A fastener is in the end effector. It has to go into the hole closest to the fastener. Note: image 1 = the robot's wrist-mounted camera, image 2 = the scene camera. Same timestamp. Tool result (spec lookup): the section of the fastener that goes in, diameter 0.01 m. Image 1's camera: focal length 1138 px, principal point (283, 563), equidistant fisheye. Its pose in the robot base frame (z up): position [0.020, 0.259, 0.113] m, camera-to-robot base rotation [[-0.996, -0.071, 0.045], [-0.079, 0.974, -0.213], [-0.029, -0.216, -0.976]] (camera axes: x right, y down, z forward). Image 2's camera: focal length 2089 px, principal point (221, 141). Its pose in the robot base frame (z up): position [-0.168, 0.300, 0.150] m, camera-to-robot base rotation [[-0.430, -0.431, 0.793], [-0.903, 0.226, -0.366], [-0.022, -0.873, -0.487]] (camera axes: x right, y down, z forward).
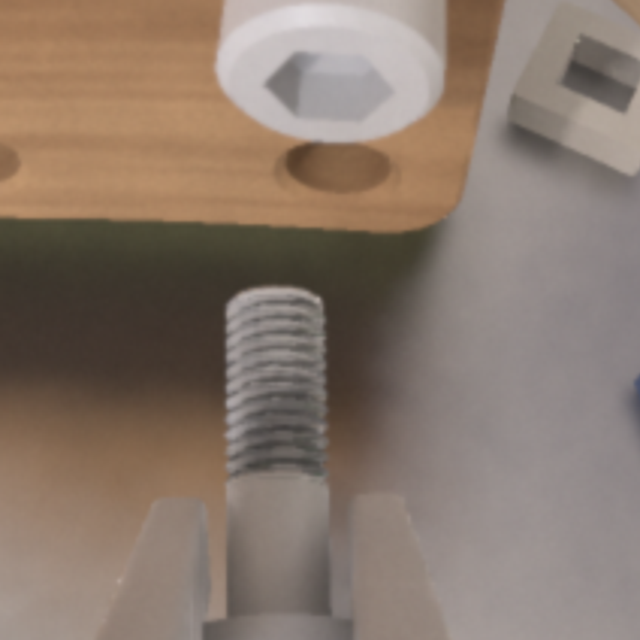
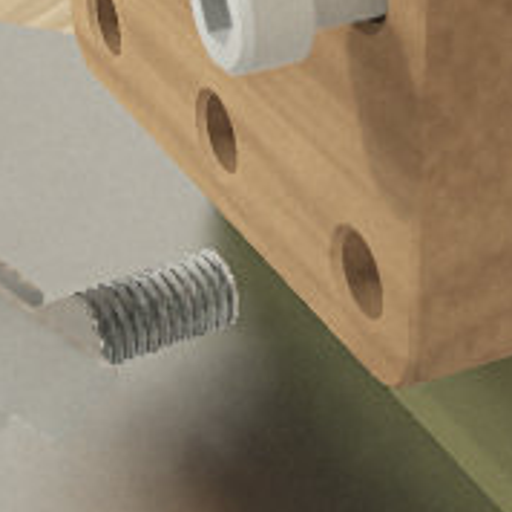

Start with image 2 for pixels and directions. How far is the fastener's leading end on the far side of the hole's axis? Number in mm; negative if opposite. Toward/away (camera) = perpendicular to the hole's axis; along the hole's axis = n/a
3.9
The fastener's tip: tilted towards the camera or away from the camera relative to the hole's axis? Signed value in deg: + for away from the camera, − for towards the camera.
4
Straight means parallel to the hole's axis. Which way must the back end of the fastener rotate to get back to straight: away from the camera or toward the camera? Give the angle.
Away from the camera, 4°
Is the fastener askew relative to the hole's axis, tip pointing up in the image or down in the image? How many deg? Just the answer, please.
Up, 3°
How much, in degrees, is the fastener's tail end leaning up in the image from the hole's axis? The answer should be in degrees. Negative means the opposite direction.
-3
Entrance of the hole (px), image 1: (337, 175)
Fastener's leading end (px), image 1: (275, 306)
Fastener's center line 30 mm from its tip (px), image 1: (278, 603)
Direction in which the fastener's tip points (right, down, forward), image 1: [-0.01, -0.98, 0.21]
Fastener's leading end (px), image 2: (220, 286)
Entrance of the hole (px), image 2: (355, 277)
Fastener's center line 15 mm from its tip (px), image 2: (112, 323)
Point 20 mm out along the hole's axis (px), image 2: (209, 319)
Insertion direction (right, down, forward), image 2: [0.90, -0.23, 0.37]
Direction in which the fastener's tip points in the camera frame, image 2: [0.86, -0.27, 0.44]
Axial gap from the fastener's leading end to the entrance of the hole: 16.1 mm
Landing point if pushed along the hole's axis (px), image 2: (335, 253)
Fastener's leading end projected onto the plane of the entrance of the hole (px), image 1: (287, 170)
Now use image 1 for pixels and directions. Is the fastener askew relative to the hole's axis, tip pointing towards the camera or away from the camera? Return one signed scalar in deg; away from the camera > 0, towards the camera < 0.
0
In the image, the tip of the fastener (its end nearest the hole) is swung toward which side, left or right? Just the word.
left
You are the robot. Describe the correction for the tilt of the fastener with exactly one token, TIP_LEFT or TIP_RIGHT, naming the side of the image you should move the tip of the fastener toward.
TIP_RIGHT
